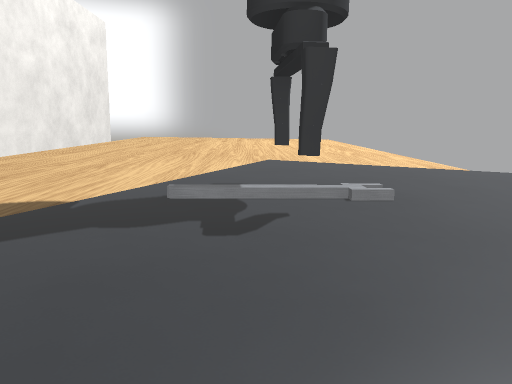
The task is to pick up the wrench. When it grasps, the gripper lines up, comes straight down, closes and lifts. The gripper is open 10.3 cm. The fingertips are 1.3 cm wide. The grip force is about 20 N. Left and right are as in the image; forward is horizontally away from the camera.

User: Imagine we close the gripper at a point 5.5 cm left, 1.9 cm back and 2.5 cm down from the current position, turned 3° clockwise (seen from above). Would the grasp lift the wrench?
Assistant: No.
